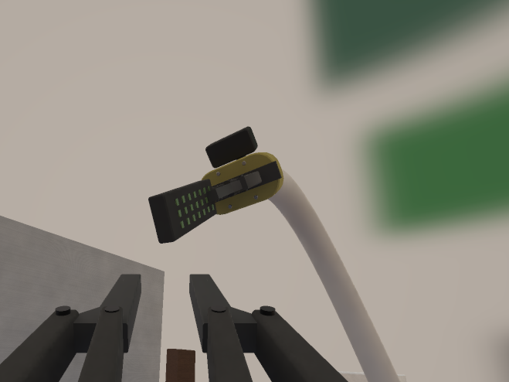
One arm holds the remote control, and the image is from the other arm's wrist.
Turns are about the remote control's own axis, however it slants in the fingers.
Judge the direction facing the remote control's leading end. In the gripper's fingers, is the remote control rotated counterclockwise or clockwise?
Clockwise
